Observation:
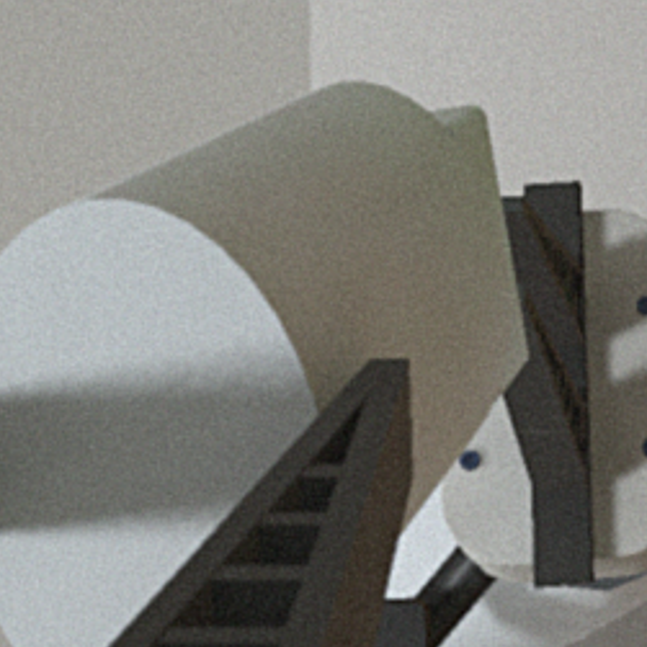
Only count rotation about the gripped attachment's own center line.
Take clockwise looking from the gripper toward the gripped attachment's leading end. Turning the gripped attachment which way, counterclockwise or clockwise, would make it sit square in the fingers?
clockwise
